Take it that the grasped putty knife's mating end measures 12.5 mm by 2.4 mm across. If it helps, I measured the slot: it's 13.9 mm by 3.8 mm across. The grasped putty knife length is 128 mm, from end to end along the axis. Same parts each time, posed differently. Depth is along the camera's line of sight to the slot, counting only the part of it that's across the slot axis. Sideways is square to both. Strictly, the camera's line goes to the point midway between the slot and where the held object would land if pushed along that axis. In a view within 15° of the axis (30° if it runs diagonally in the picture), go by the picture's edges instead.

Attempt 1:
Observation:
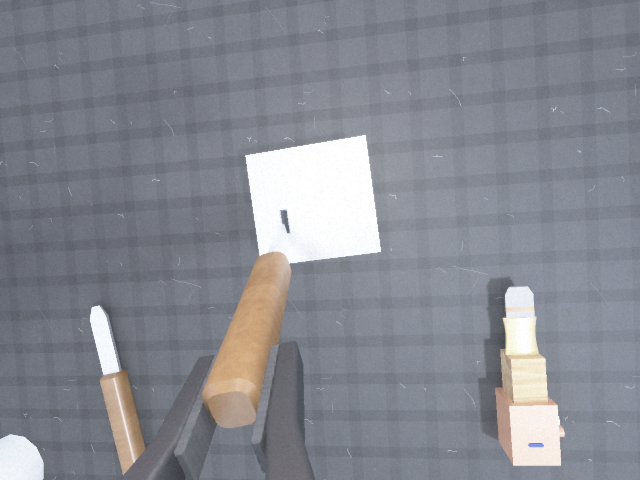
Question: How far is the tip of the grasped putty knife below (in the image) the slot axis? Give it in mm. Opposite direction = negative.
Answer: 4
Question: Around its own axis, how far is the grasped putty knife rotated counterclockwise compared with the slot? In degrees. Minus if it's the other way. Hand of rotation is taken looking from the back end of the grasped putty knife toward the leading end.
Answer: 5
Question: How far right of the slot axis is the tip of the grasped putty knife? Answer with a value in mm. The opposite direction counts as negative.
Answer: 1
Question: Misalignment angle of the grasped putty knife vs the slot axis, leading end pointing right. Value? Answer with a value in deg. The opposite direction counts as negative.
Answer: -6
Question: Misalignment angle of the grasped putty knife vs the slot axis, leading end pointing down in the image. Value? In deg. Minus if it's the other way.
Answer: -19
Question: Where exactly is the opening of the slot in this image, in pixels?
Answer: (284, 221)
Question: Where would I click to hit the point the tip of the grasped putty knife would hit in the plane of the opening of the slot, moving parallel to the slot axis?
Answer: (285, 229)
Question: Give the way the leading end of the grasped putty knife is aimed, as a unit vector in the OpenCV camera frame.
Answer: [0.01, -0.37, 0.93]
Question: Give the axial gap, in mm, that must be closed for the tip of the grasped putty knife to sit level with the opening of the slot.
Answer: Hard to tell from nearly end-on: about 0 to 12 mm. A look from the side would help.

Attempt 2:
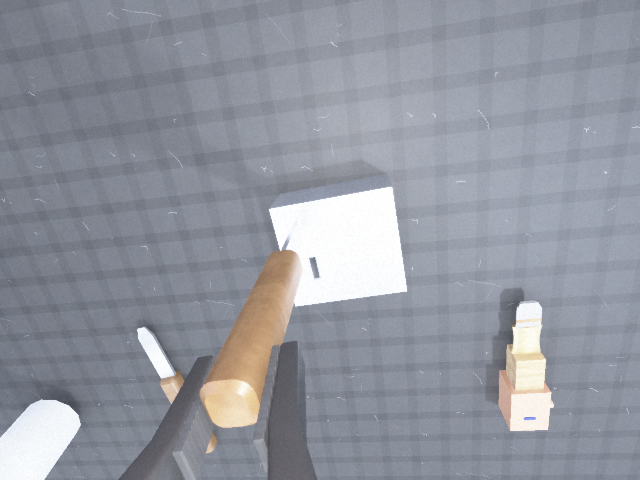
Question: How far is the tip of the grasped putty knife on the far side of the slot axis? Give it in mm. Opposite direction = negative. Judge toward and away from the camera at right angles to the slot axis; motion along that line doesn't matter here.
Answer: -24
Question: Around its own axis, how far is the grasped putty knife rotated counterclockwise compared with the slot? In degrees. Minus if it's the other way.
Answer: 0
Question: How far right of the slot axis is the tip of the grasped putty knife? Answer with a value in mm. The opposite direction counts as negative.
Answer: -14
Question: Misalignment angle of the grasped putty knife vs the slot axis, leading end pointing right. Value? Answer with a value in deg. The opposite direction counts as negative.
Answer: 0
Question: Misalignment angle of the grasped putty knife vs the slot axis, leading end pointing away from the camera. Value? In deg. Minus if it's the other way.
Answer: 0
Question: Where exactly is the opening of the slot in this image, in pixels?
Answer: (314, 268)
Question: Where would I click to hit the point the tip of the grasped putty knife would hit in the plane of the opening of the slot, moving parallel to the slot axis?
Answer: (301, 225)
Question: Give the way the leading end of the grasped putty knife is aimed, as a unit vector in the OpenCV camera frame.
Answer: [0.09, -0.38, 0.92]
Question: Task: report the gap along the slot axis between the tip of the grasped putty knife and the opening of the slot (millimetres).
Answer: 3 mm

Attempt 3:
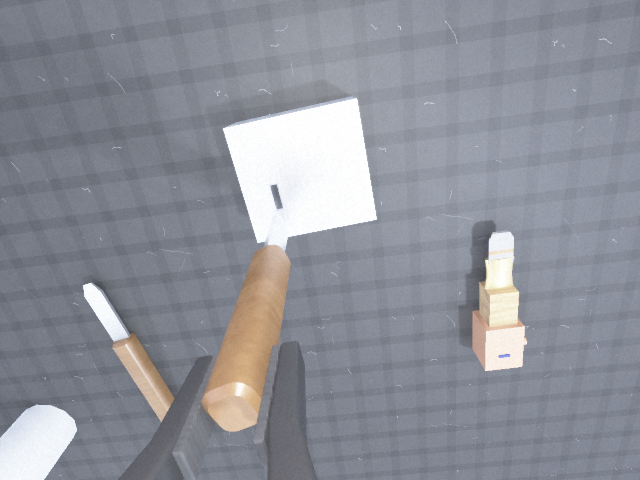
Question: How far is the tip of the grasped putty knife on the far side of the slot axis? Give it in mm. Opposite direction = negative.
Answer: 11
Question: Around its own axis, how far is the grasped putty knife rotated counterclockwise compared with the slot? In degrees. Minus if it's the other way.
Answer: 16
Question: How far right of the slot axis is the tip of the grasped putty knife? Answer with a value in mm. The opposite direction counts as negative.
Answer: 7
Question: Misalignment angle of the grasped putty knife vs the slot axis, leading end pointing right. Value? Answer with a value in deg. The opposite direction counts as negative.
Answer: -1
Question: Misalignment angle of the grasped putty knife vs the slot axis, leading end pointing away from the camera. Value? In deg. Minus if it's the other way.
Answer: -1
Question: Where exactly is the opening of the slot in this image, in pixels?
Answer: (276, 197)
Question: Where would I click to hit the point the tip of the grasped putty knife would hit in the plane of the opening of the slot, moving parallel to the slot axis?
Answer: (282, 219)
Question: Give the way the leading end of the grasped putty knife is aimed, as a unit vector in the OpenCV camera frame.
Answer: [0.00, -0.42, 0.91]
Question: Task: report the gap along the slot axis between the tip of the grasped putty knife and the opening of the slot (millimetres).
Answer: 0 mm

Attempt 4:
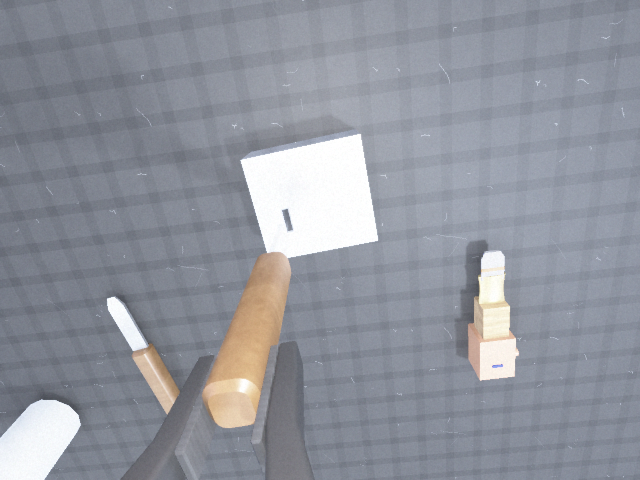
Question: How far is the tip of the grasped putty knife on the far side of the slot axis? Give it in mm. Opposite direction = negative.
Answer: 0
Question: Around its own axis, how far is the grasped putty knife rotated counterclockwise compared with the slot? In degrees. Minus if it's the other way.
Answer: 0
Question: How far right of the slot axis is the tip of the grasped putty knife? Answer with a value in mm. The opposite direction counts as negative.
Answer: 0
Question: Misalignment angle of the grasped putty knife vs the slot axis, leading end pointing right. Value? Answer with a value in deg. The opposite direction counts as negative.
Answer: 0
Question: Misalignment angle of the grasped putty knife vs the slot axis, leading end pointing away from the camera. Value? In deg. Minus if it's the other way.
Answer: 0
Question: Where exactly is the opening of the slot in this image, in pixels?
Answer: (287, 220)
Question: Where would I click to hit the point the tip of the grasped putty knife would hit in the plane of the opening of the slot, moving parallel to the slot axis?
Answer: (287, 220)
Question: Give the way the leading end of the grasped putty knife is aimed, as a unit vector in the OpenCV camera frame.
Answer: [0.01, -0.37, 0.93]
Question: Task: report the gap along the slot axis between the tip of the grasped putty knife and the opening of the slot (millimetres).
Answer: 16 mm

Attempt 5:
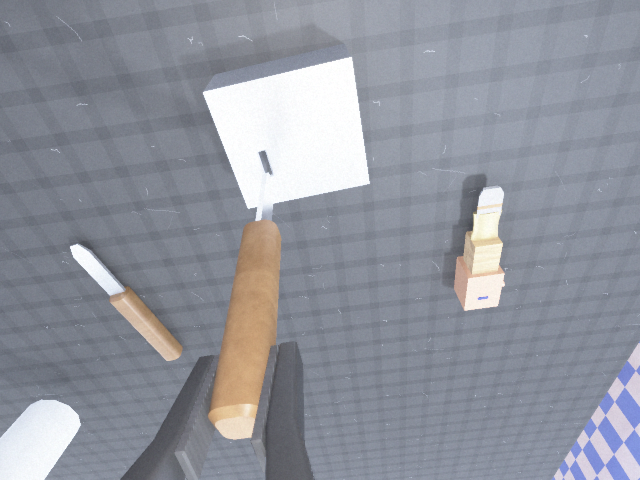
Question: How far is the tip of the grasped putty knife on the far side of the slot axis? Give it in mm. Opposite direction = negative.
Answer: 5
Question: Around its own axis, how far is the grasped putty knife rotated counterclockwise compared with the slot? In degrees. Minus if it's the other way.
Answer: 0
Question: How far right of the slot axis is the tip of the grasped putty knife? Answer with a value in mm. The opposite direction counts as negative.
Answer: 3
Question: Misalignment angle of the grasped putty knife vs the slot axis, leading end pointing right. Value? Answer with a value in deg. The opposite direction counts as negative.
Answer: 0
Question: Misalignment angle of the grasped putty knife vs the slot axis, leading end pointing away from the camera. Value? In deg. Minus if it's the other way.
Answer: -1
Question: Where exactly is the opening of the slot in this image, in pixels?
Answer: (265, 164)
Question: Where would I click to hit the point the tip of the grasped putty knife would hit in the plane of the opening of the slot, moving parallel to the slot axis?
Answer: (269, 174)
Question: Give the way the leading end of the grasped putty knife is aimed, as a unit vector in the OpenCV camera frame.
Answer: [-0.05, -0.62, 0.79]
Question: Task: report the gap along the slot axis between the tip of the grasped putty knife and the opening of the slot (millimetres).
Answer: 4 mm

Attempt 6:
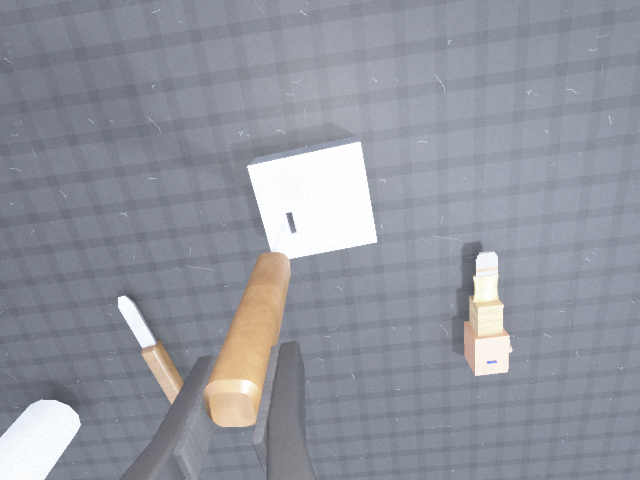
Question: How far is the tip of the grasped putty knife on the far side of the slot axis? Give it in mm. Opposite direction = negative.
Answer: -5
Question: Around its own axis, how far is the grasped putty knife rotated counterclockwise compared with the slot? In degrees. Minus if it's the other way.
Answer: -10
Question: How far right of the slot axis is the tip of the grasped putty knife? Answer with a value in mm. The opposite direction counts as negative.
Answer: -3
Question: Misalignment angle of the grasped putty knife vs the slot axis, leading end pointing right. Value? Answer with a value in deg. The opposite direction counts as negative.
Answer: 0
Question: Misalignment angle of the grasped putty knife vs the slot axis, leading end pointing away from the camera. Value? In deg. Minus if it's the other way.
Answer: 0
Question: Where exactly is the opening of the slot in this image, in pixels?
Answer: (291, 223)
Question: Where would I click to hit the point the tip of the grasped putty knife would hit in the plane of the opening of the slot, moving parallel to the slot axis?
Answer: (289, 215)
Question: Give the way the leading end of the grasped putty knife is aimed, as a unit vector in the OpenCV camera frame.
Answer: [0.01, -0.37, 0.93]
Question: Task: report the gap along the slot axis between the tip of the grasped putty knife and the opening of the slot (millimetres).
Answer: 27 mm
